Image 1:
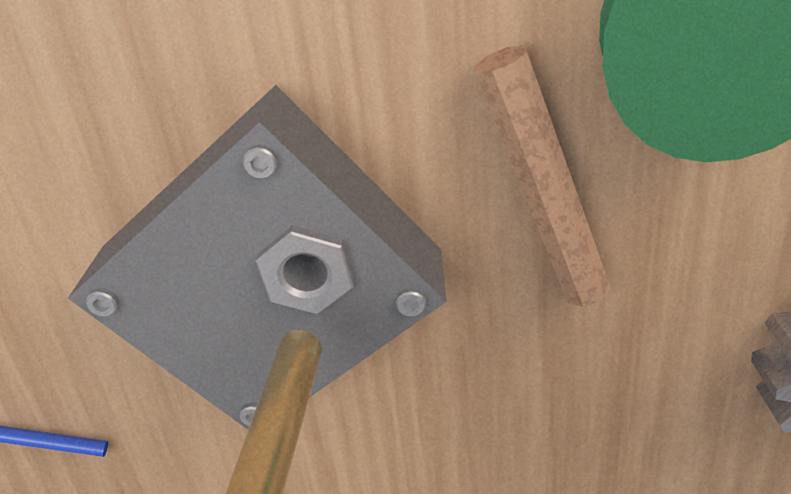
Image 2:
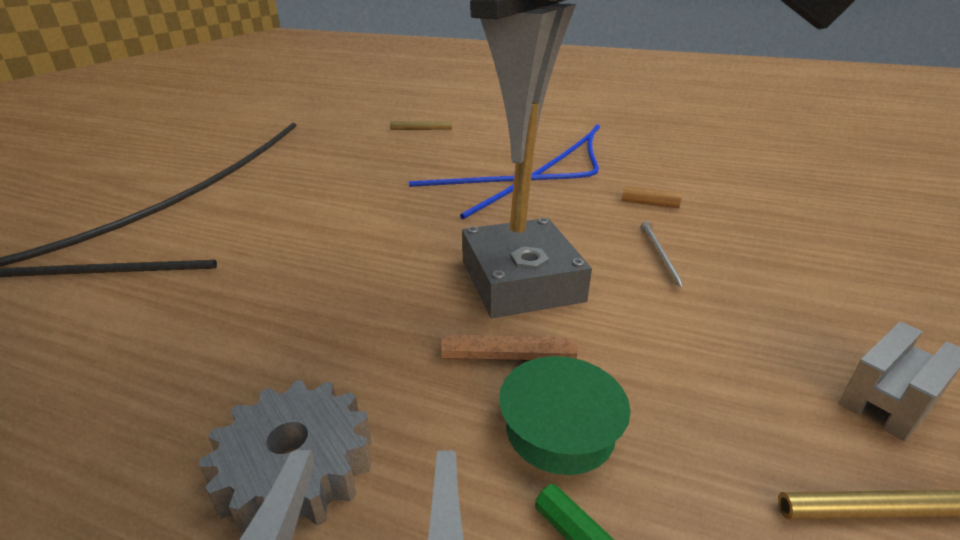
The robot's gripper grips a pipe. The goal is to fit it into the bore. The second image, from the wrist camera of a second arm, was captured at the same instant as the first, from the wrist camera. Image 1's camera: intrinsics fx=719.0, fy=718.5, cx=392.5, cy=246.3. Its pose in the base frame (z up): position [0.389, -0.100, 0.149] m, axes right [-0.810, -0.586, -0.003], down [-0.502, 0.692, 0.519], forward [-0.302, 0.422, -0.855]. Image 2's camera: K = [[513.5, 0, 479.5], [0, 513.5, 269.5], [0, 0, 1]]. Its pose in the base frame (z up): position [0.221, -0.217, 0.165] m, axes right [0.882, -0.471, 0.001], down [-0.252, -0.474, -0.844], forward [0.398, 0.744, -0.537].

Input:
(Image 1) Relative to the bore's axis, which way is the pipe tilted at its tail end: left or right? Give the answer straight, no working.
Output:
Left
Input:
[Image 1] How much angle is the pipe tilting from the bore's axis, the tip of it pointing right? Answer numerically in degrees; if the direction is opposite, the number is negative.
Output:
5
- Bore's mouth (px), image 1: [304, 275]
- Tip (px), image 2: [517, 229]
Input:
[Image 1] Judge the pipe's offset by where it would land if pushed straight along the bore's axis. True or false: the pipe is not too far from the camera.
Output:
False
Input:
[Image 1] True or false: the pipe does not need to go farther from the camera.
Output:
True
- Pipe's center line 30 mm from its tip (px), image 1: [264, 463]
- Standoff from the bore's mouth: 14.0 mm
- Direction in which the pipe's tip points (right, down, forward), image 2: [-0.06, 0.87, 0.48]
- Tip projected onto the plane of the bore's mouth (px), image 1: [308, 305]
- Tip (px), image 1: [300, 347]
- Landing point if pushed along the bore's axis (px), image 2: [516, 252]
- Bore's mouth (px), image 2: [529, 255]
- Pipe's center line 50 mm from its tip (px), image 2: [527, 133]
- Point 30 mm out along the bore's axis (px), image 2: [532, 203]
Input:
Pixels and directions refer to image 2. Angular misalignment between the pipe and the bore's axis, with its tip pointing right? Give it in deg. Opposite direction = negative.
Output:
-3
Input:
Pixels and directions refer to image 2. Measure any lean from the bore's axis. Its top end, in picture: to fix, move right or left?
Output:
left
